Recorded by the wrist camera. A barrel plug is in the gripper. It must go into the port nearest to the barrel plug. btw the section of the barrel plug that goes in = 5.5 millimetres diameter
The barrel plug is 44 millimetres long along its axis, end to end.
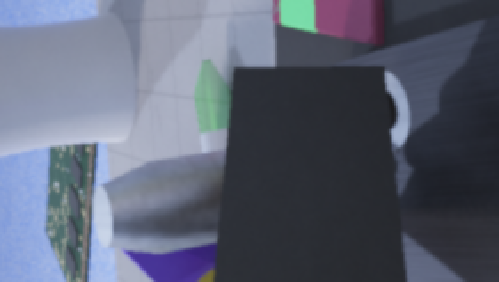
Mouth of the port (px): (387,109)
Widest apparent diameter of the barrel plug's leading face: 26 px
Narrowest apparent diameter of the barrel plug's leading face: 14 px
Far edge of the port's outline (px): (376,112)
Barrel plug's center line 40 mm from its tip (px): (131,211)
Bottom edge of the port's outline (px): (390,130)
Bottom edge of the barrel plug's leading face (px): (392,176)
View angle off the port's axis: 57°
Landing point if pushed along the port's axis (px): (401,161)
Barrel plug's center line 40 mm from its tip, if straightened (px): (130,215)

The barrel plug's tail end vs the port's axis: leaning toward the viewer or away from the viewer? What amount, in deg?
Toward, 1°

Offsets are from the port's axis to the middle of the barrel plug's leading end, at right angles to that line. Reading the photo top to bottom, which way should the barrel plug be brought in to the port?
Toward the top

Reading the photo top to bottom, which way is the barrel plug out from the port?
Toward the bottom

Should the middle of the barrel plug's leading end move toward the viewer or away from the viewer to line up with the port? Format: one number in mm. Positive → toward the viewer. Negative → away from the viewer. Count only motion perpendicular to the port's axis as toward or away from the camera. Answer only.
-1
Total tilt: 1°
